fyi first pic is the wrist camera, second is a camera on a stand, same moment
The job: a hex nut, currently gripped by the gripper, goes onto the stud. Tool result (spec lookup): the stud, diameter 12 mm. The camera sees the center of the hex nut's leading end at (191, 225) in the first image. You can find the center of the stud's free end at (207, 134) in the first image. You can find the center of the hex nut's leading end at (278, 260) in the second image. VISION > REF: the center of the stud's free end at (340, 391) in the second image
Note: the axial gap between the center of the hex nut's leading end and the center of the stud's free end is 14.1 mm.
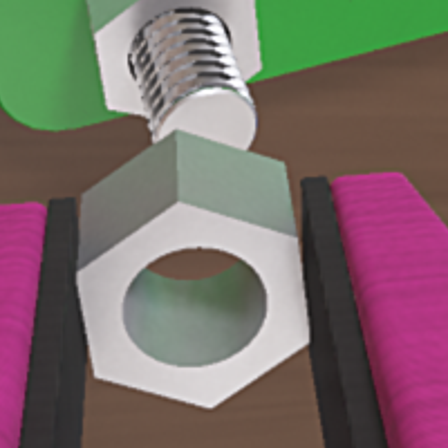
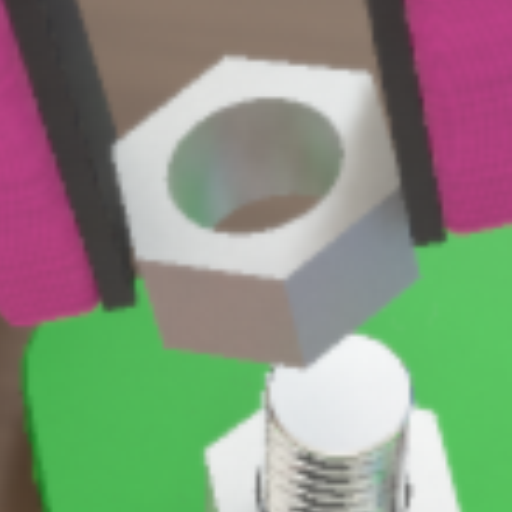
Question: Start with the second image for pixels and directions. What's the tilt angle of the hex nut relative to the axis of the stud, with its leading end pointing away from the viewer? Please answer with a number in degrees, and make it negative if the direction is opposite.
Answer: -5
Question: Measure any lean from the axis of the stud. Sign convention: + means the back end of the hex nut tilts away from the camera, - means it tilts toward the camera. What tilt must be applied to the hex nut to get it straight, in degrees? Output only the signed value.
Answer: -5
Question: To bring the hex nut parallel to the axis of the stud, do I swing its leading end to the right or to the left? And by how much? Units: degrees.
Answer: Left, 11°
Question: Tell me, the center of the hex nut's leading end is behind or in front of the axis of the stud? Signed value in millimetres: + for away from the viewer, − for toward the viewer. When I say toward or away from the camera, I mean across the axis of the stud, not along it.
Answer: 2
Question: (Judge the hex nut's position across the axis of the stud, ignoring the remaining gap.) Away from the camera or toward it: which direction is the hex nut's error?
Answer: Away from the camera.
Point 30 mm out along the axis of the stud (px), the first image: (288, 381)
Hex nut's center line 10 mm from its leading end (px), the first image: (195, 306)
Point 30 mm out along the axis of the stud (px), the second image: (357, 145)
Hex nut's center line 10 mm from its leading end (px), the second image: (254, 167)
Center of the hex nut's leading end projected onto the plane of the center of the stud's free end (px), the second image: (274, 368)
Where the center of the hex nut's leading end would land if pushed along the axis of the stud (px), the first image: (162, 123)
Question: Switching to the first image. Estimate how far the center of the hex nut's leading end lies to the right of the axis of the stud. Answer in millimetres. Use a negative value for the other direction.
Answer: -4
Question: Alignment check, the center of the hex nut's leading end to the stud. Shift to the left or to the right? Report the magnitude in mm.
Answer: Right, 4 mm
